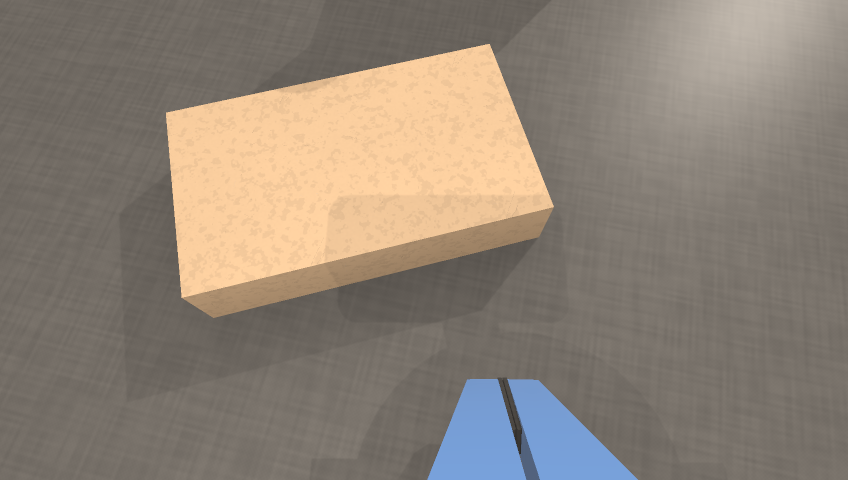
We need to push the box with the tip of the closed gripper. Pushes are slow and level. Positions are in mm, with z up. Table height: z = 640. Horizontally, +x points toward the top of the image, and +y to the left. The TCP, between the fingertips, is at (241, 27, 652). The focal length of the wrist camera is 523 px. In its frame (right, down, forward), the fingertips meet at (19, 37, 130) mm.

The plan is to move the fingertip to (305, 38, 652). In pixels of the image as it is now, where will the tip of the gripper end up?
(454, 161)

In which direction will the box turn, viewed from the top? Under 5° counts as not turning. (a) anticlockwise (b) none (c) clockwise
a

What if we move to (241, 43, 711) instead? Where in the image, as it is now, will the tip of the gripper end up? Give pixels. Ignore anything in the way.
(445, 340)
